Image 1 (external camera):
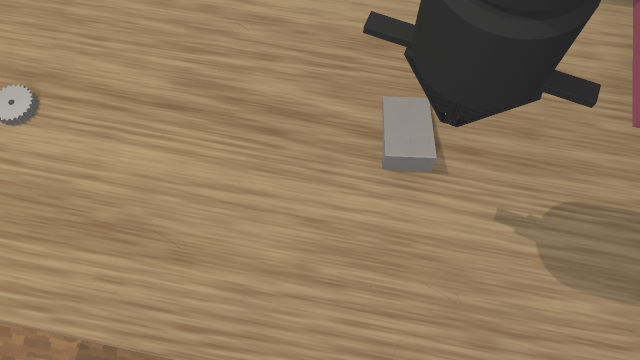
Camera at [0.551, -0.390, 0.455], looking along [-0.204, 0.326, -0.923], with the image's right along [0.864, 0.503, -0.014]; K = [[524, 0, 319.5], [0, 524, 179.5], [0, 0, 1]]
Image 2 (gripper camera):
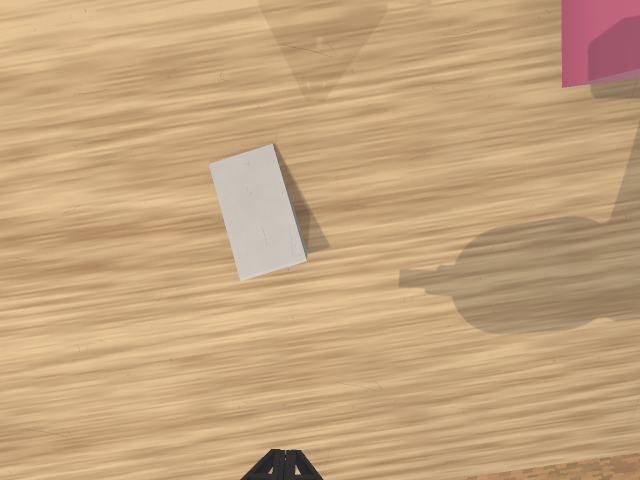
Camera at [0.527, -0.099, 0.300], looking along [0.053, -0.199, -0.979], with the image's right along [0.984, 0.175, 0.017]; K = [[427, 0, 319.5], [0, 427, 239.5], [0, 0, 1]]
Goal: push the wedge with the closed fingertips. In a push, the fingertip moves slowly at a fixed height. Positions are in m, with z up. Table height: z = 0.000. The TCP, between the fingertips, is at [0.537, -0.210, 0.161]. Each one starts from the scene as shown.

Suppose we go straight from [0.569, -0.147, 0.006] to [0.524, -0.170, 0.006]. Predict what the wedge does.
It slides, and turns clockwise by about 25° (seen from above).

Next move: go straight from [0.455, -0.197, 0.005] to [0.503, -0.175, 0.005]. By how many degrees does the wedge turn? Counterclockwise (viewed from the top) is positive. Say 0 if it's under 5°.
29

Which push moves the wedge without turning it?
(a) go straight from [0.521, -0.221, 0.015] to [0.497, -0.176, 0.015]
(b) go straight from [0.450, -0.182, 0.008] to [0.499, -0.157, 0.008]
(b)
